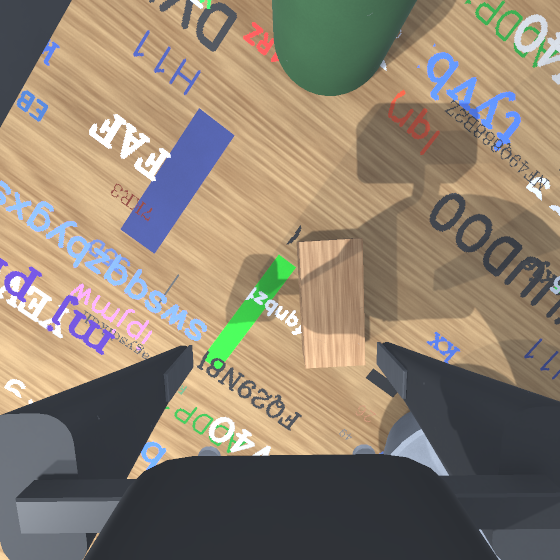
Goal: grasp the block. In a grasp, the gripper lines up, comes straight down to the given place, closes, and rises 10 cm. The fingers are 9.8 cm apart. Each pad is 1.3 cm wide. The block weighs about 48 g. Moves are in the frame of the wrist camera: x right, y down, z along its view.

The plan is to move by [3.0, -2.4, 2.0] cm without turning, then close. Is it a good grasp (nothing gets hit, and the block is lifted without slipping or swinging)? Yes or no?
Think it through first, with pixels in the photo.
Open fingertips: [252, 307] and [414, 304]
Their height above the table: 2.4 cm
Way in: clear.
The fingers overlap it by 0.4 cm from their tips.
Width at the pads: 3.6 cm
Once gripped, the pads press on it head-on.
Weight: about 48 g
Center of mass: [329, 300], 0.2 cm horizontally from the middle of where it's gripped
The pads can hold that.
Answer: Yes
